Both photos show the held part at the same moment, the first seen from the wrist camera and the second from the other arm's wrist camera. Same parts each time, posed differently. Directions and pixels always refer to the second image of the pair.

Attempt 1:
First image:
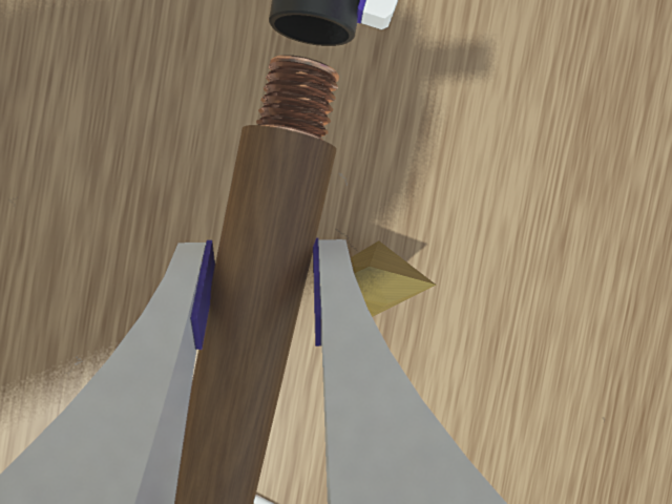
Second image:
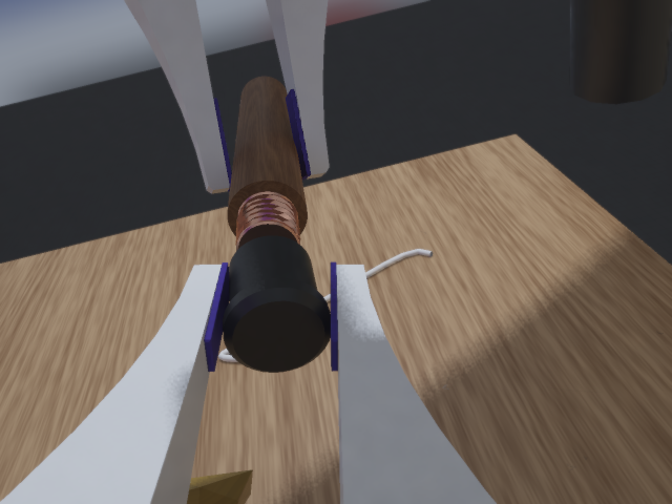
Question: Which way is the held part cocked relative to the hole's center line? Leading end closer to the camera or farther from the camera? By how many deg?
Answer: 0°

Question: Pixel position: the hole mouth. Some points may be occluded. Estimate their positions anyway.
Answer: (270, 270)

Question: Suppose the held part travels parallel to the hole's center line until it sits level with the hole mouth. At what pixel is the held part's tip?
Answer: (271, 269)

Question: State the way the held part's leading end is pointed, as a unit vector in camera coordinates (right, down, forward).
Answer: [0.10, 0.55, -0.83]

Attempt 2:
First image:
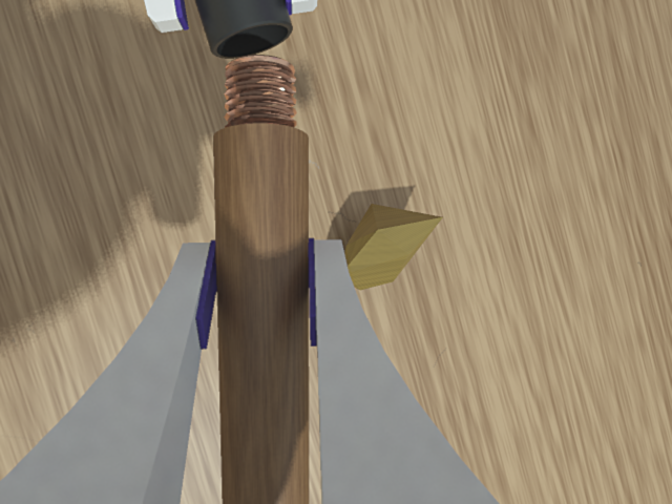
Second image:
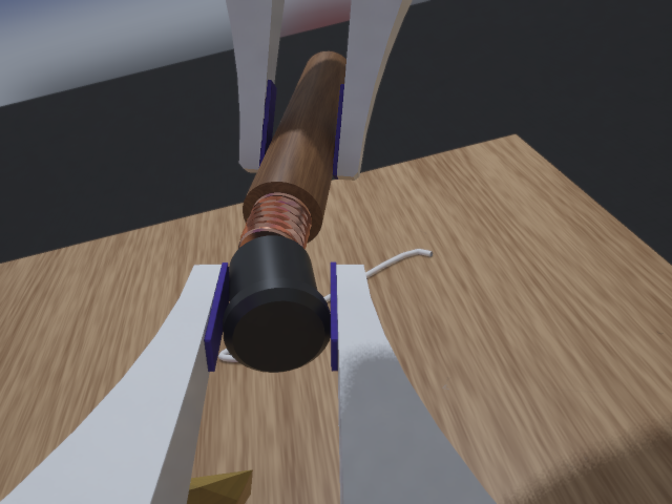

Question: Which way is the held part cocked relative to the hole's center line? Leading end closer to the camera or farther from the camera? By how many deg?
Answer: farther, 5°

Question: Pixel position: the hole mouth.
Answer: (270, 270)

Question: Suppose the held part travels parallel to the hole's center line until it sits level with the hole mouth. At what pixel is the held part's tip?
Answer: (271, 269)

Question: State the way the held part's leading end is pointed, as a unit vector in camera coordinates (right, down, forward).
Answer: [-0.13, 0.63, -0.77]

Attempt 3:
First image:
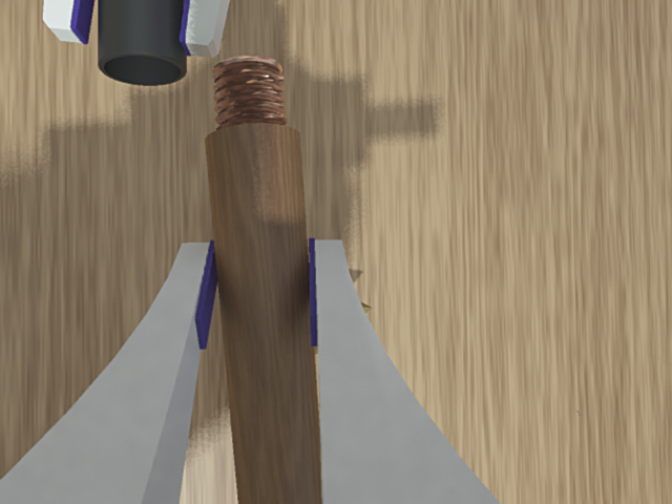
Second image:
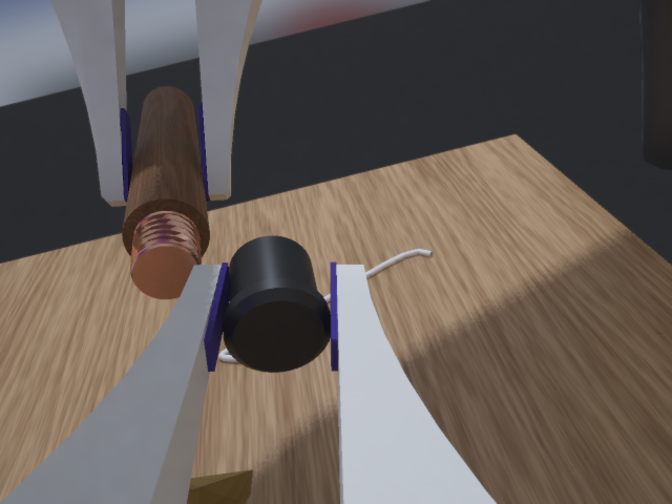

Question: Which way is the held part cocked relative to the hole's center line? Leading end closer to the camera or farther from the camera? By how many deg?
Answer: 0°

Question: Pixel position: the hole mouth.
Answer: (270, 270)

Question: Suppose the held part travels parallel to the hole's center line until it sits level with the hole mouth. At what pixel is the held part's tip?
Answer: (166, 274)

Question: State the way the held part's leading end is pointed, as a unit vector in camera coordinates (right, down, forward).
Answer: [0.21, 0.53, -0.82]

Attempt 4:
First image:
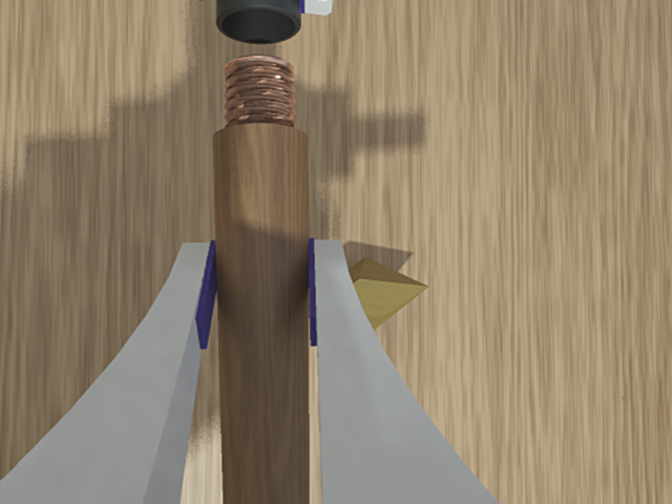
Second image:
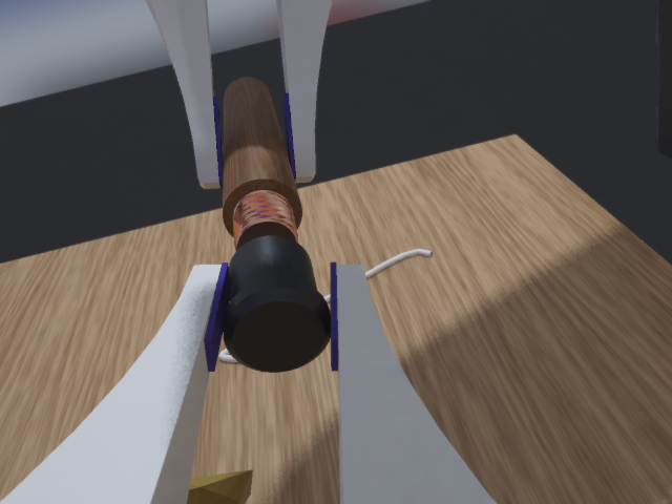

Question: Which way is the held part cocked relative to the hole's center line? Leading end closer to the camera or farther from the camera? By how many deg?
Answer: 0°

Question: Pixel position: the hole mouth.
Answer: (270, 270)

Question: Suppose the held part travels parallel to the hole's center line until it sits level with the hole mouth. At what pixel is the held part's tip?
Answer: (270, 269)

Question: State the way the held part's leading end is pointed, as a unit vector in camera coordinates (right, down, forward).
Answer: [0.16, 0.54, -0.83]

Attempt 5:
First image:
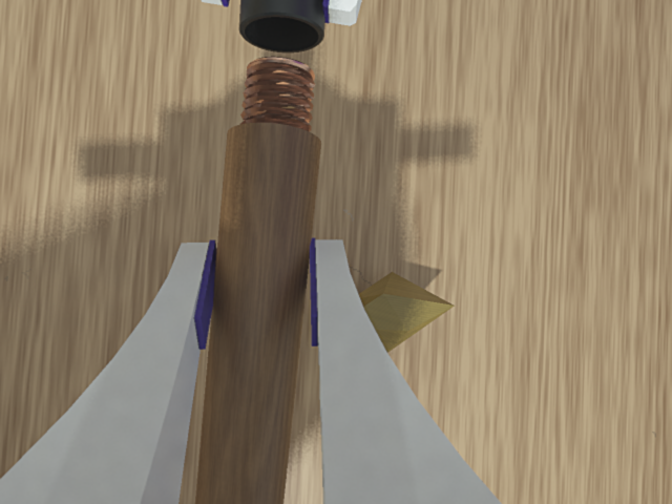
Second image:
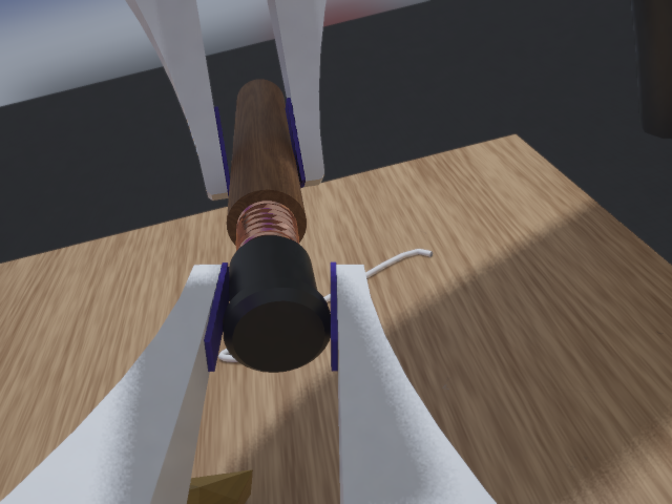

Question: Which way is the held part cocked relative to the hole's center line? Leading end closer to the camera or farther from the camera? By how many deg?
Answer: farther, 1°

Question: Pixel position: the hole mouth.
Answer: (270, 270)

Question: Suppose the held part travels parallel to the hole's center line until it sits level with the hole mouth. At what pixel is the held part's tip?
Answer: (270, 277)

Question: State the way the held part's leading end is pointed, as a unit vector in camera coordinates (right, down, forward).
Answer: [0.11, 0.56, -0.82]

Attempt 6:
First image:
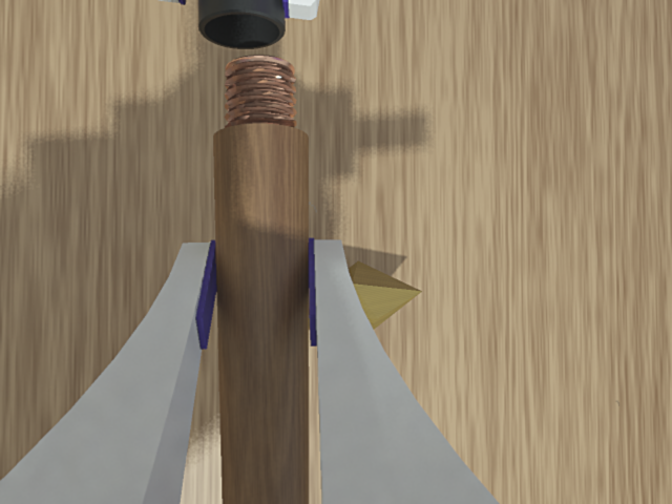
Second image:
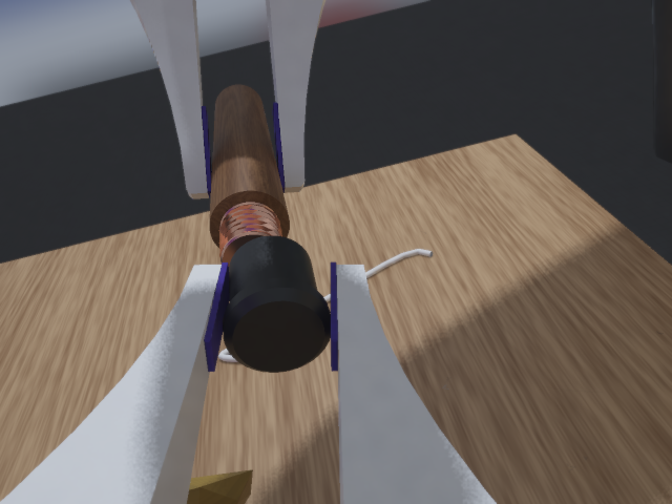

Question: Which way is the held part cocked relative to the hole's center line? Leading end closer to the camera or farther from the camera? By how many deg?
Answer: 0°

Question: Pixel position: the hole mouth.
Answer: (270, 270)

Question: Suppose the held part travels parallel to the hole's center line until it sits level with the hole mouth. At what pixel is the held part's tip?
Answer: (254, 278)

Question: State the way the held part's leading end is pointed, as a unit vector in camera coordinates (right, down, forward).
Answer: [0.16, 0.54, -0.83]
